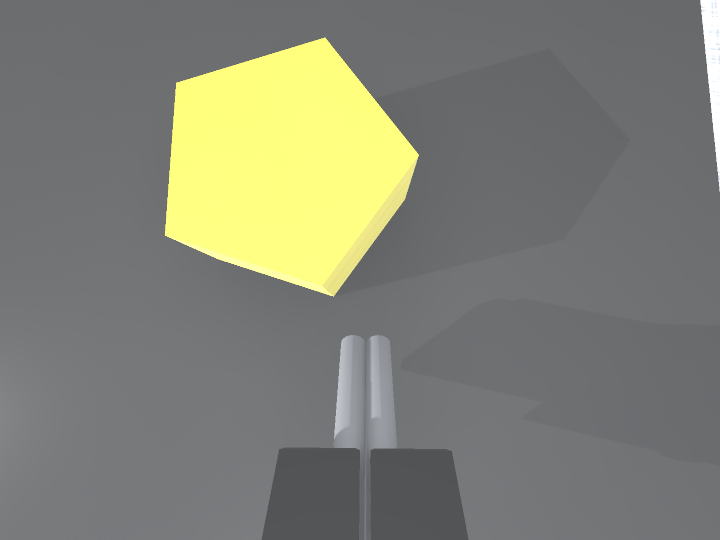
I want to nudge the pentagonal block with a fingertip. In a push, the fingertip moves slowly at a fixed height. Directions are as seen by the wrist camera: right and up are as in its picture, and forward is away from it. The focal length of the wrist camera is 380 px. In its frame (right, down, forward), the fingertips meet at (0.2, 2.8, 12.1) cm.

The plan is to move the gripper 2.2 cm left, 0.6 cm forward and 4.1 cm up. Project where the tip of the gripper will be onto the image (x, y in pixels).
(297, 231)

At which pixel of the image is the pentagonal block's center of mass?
(293, 181)

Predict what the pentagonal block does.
It slides, and turns clockwise by about 10° (seen from above).

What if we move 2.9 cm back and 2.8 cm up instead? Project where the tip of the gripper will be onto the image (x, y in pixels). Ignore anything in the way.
(367, 268)
